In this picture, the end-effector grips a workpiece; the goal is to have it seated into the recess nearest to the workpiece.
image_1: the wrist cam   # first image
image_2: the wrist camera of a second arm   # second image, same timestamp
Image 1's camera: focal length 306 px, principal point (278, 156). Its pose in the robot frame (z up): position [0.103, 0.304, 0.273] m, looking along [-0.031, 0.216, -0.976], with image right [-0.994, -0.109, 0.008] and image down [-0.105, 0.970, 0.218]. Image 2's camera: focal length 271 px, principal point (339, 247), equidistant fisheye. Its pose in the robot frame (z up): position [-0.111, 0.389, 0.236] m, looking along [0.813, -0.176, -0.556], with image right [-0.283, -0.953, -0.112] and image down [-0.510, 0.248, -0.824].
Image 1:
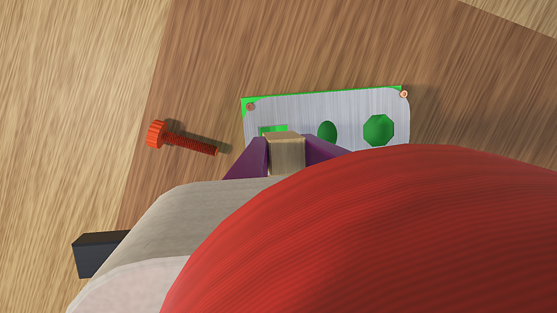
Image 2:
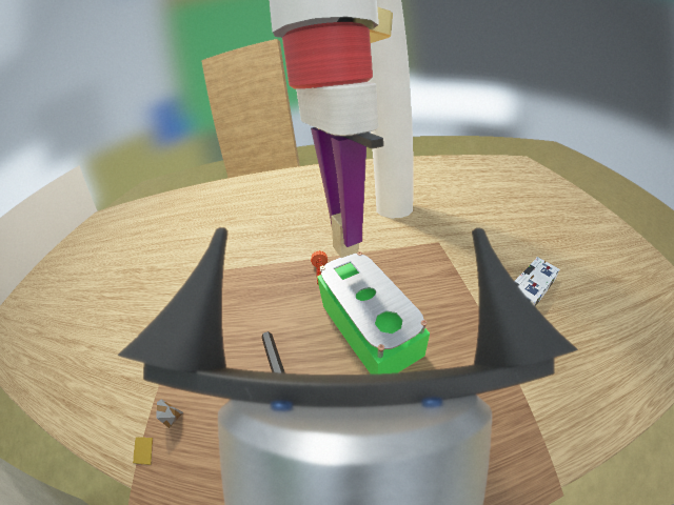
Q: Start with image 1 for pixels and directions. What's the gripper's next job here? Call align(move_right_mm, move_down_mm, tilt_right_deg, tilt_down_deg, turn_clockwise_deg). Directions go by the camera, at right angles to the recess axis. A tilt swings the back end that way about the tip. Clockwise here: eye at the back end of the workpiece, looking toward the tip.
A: align(0.2, 0.6, -2, 2, -2)
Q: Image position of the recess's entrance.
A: (274, 140)
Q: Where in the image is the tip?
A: (278, 146)
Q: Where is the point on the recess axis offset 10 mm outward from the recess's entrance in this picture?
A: (275, 142)
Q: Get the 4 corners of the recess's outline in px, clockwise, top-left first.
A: (259, 127), (287, 125), (289, 152), (261, 155)
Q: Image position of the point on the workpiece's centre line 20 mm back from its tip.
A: (282, 151)
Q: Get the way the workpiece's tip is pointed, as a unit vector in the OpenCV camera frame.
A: [-0.13, -0.18, 0.97]
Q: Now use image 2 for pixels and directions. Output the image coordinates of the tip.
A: (345, 250)
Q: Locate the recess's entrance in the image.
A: (346, 270)
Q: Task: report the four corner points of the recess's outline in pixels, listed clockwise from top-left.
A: (333, 268), (350, 261), (359, 272), (342, 279)
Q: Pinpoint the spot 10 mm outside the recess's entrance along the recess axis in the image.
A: (346, 263)
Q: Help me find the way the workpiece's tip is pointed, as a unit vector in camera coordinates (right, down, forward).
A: [0.03, 0.77, 0.64]
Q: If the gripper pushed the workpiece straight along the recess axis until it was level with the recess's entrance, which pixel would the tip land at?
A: (347, 269)
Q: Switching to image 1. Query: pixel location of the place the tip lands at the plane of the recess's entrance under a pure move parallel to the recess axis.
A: (274, 139)
